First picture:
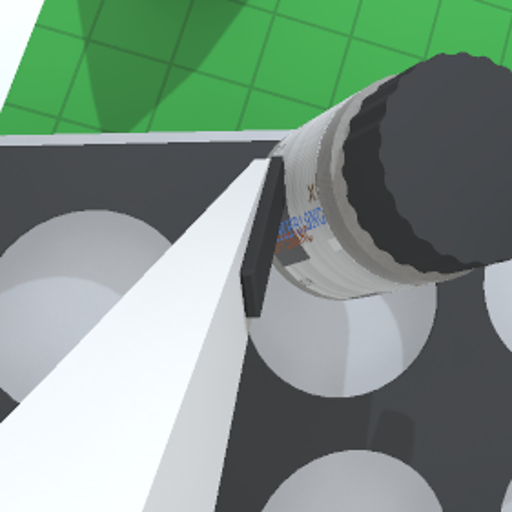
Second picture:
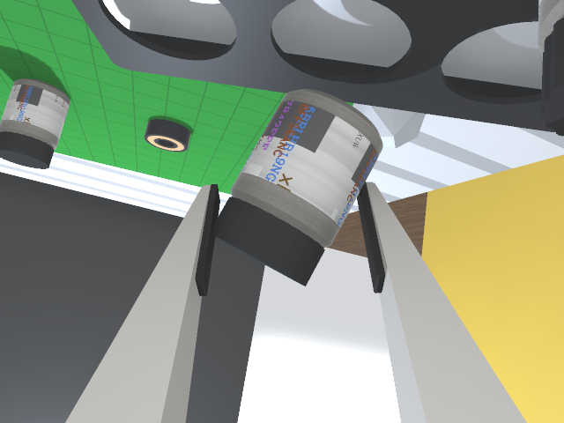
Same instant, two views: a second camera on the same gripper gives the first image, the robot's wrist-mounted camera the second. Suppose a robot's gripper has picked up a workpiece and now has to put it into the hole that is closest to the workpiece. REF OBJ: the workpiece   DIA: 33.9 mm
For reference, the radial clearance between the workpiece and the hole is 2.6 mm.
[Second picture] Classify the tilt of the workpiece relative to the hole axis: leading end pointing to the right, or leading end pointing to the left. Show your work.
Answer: Leading end at [335, 119]
30 mm back along its center line: [288, 203]
If it were straight, that would be at [321, 212]
The difference has a component of 34.3 px to the left
At about 3.4 px/mm, that's 34.3 / 3.4 = 10.1 mm
Its rear end leans asin(10.1 / 30) = 20° that way, so its leading end points to the right
Final answer: right
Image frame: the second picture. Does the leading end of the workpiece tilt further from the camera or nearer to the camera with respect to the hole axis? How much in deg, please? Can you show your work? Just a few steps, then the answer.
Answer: If it were straight, the workpiece would be seen about 64° from end-on
It's seen about 69° from end-on
Its rear end leans 69 - 64 = 5° further from the camera, so its leading end points nearer to the camera
Final answer: 5 degrees nearer
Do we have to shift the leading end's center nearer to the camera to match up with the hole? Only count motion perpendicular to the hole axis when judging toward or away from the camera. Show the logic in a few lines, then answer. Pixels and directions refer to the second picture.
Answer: Leading end at [335, 119], hole at [339, 44]
Gap along the axis ≈ 14.7 mm
Pushed straight in, it lands at [341, 76]
Its miss has a component of 32.0 px further from the camera
Scale that way ≈ 1.94 px/mm
Offset = 32.0 / 1.94 = 16.5 mm
Final answer: yes
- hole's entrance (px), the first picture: [344, 297]
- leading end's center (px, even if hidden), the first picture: [335, 210]
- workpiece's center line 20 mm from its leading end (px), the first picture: [384, 191]
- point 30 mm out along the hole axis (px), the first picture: [362, 299]
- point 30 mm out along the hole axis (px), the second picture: [323, 143]
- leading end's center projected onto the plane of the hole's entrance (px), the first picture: [328, 215]
